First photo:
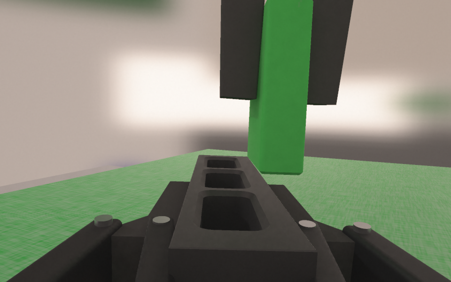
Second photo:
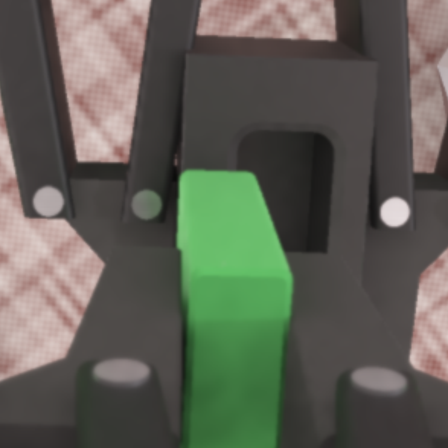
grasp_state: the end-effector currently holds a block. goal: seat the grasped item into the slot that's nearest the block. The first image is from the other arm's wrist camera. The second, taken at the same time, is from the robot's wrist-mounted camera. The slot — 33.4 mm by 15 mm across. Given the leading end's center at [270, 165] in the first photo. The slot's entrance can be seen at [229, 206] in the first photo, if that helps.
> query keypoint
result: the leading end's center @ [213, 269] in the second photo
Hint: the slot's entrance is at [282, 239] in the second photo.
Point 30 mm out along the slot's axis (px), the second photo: [310, 311]
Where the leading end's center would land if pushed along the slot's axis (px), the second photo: [209, 244]
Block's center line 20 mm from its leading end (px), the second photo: [222, 324]
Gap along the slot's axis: 12 mm
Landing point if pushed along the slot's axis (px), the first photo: [268, 206]
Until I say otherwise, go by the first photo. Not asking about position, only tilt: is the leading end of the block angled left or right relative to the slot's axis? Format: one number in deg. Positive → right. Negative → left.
0.1
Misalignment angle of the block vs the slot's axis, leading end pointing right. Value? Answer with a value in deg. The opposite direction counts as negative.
0.1
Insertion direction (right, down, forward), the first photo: [-0.04, 0.99, 0.09]
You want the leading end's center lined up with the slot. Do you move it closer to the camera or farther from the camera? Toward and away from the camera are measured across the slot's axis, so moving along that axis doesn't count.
Closer
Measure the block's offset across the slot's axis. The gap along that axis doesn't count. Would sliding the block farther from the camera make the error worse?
Yes
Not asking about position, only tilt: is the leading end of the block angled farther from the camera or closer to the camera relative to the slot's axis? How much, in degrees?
0.7 degrees closer
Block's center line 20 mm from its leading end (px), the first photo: [274, 92]
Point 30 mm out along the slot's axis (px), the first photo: [233, 97]
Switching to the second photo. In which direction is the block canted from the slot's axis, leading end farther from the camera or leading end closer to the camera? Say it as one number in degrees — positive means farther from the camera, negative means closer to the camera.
-0.7
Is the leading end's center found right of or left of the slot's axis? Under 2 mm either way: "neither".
Left
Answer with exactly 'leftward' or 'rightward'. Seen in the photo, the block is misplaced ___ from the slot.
leftward
